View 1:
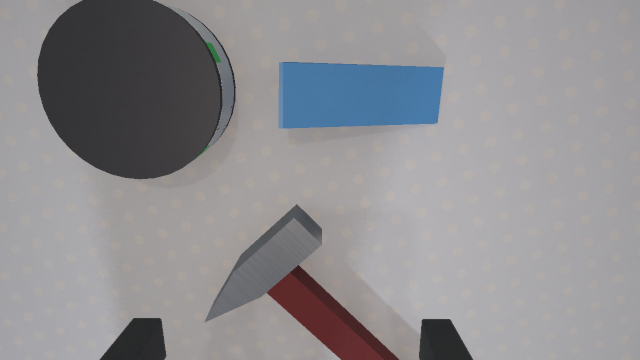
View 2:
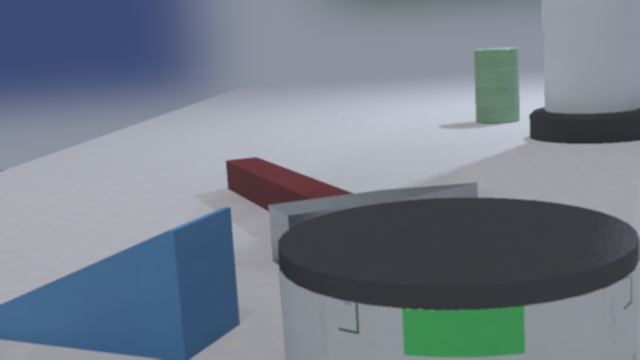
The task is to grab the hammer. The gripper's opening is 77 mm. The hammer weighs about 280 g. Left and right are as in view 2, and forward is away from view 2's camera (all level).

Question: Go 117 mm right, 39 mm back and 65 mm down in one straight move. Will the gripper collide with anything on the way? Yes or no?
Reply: No
